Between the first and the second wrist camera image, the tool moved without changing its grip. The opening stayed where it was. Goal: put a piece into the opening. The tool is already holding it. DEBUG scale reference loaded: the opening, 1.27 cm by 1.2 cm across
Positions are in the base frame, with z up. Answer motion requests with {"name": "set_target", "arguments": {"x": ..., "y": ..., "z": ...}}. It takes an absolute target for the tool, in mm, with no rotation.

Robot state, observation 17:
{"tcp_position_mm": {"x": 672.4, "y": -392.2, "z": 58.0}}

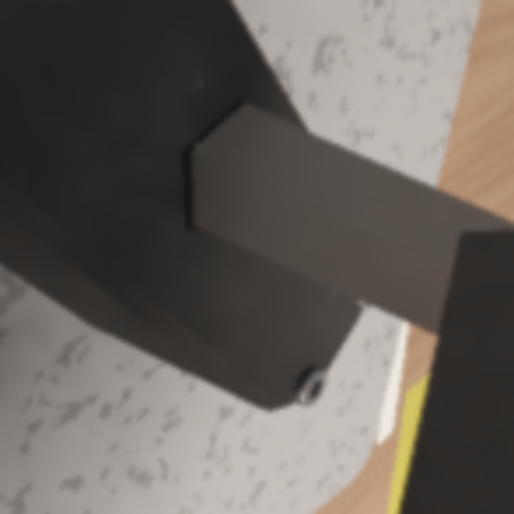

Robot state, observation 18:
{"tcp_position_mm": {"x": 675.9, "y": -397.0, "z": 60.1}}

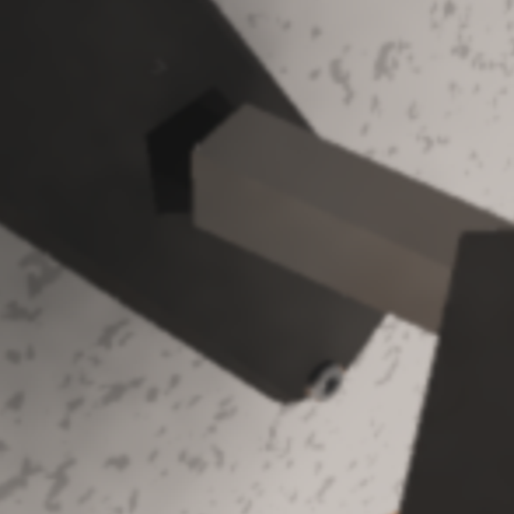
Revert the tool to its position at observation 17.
{"name": "set_target", "arguments": {"x": 672.4, "y": -392.2, "z": 58.0}}
